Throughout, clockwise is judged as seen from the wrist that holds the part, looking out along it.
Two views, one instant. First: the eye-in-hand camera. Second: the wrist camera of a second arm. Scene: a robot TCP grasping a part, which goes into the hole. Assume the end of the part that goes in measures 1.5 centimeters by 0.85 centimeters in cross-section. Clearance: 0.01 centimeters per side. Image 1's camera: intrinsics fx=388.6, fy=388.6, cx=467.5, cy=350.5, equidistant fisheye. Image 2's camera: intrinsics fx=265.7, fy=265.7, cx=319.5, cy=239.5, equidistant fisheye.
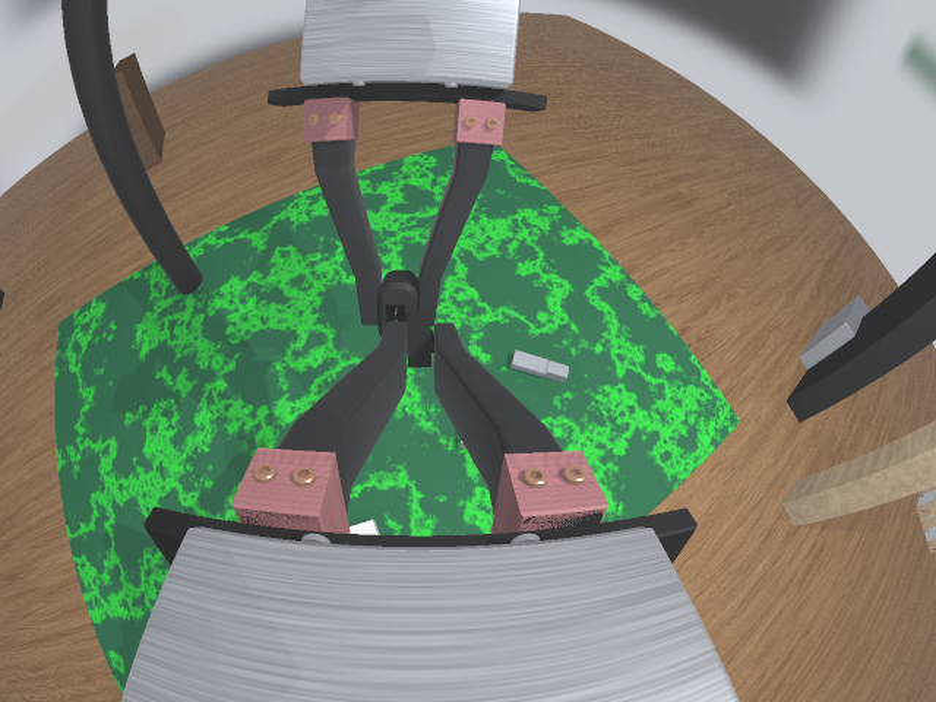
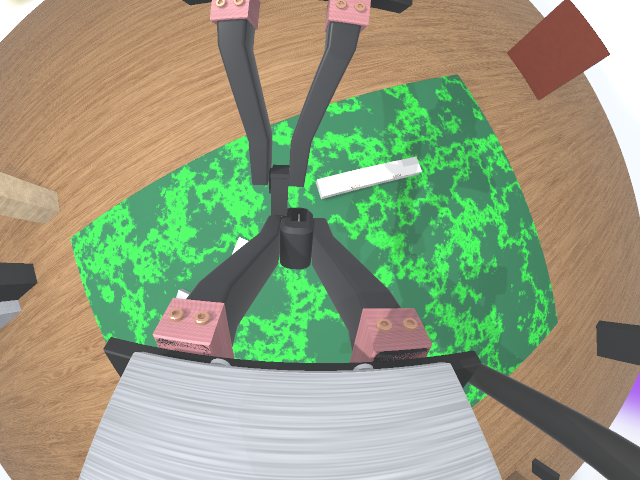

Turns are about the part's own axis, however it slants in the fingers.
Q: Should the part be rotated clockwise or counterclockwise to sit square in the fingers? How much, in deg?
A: clockwise, 2°

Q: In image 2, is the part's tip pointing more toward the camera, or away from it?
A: away
